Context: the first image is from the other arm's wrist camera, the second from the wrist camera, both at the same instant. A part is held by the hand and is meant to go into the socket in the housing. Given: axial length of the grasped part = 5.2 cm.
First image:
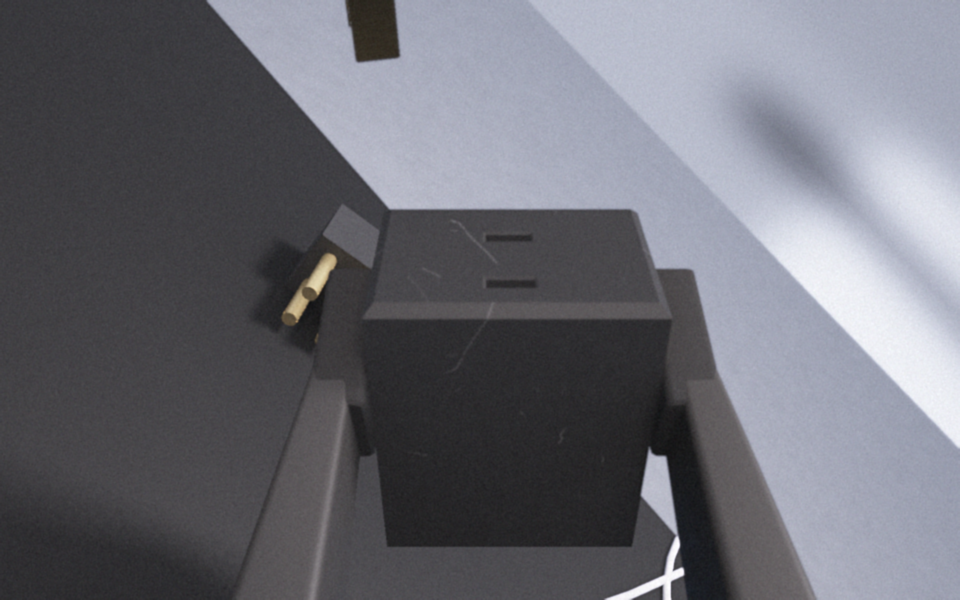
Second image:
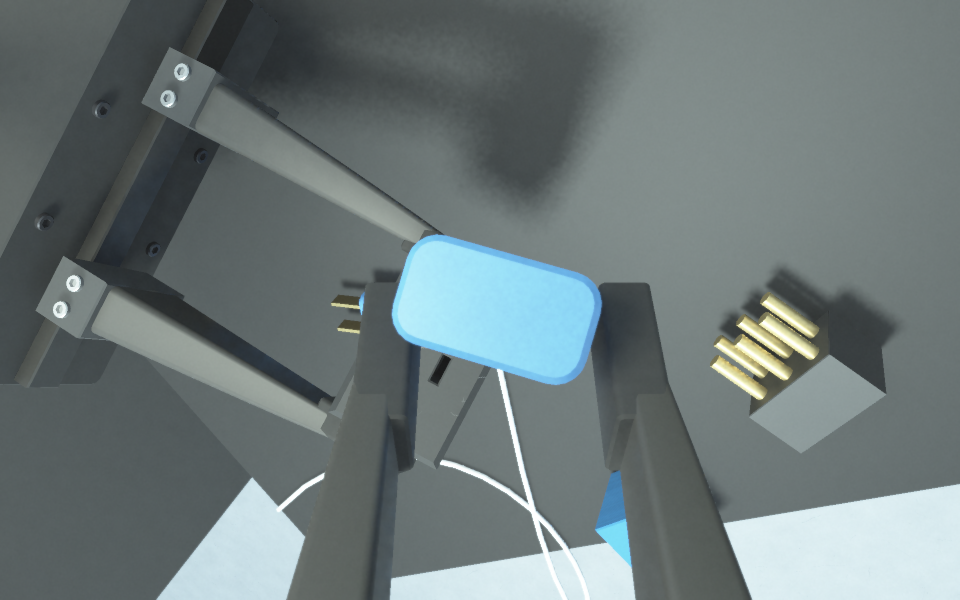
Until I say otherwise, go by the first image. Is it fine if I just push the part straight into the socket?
No. Swing the part's back end 6° away from the camera, pivoting on its leading end. Turn it 12° clockwise, as seen from its back end. Move the part 0.019 m right and 0.018 m toward the camera. Then guide it straight in.

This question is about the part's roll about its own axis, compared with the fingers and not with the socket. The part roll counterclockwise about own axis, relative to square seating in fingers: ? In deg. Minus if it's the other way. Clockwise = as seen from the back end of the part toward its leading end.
-16

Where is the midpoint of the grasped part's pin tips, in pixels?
(373, 41)

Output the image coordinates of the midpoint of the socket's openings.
(509, 258)

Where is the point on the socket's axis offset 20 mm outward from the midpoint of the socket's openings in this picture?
(512, 133)

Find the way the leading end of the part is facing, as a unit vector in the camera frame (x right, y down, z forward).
[0.02, 0.75, 0.66]

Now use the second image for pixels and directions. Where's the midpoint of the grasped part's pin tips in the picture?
(518, 319)

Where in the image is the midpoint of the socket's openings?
(416, 357)

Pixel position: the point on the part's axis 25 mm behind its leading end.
(509, 315)

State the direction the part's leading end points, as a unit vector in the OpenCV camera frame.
[0.11, 0.05, 0.99]

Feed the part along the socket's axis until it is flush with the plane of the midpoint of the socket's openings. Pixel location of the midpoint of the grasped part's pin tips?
(517, 315)

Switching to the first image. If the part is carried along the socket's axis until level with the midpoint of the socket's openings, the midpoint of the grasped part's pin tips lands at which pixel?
(386, 204)
